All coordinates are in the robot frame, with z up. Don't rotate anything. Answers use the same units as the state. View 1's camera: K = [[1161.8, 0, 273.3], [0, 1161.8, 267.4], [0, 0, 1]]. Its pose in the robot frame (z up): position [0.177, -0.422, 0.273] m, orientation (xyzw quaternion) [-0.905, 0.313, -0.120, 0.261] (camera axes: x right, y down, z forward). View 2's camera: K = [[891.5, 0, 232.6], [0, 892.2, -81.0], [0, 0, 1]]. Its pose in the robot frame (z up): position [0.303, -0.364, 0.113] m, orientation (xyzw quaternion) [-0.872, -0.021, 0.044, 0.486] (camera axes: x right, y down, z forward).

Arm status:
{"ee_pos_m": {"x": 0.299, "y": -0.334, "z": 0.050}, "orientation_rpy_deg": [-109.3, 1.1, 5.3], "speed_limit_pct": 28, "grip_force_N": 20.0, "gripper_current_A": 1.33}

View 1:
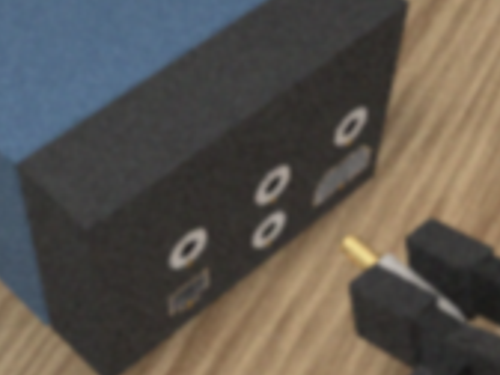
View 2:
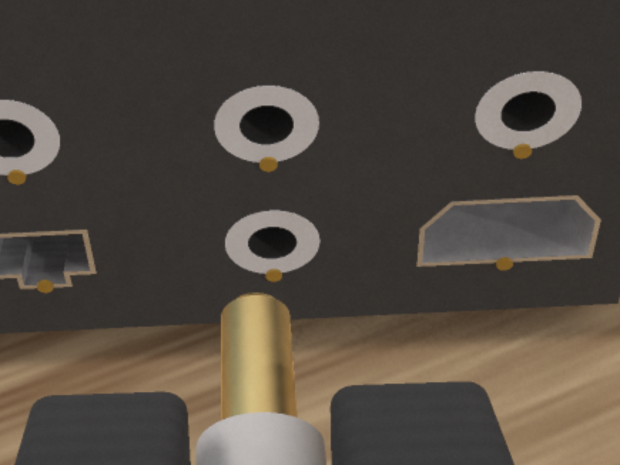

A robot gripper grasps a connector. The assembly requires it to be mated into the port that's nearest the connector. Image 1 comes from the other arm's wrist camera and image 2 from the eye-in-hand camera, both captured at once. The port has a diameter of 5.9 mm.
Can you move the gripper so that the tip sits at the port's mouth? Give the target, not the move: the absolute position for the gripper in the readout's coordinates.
{"x": 0.298, "y": -0.308, "z": 0.044}
